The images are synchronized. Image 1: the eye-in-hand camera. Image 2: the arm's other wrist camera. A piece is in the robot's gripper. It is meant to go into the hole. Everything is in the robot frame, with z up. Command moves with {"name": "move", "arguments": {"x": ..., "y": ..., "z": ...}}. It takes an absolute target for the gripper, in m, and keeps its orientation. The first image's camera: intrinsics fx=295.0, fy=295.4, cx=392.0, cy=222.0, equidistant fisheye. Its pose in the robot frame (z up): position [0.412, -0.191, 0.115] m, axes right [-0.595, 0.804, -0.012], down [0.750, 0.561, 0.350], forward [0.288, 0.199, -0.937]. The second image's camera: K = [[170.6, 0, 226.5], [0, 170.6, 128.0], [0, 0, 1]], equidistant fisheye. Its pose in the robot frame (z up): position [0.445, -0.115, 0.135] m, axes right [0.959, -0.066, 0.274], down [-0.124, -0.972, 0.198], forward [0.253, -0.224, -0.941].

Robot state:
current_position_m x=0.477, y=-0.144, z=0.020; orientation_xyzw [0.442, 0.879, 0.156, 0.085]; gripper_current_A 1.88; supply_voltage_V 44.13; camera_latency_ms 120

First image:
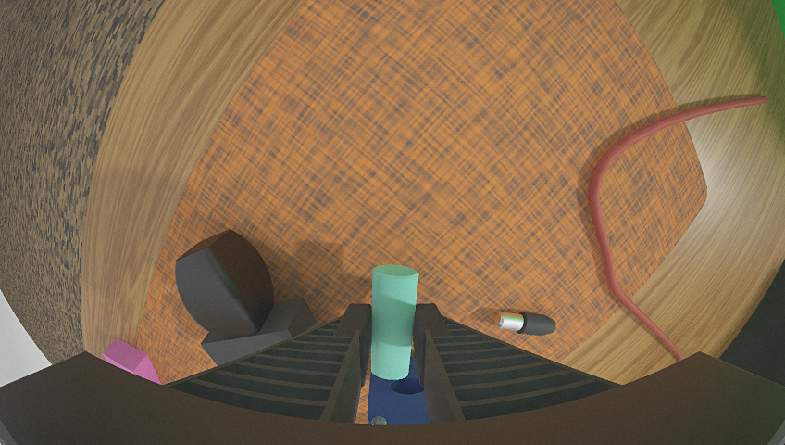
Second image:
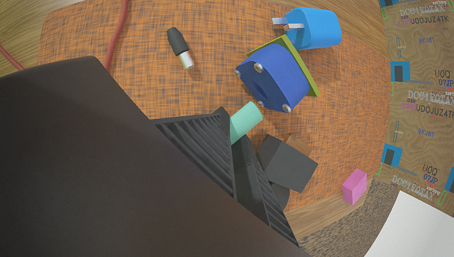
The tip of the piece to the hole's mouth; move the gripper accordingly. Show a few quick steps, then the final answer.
Now at x=0.477, y=-0.144, z=0.020
Move by x=0.003, y=0.013, z=0.000
x: 0.477 + 0.003 = 0.480
y: -0.144 + 0.013 = -0.131
z: 0.020 + 0.000 = 0.020
Answer: {"name": "move", "arguments": {"x": 0.480, "y": -0.131, "z": 0.020}}

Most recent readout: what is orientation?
[0.442, 0.879, 0.156, 0.085]
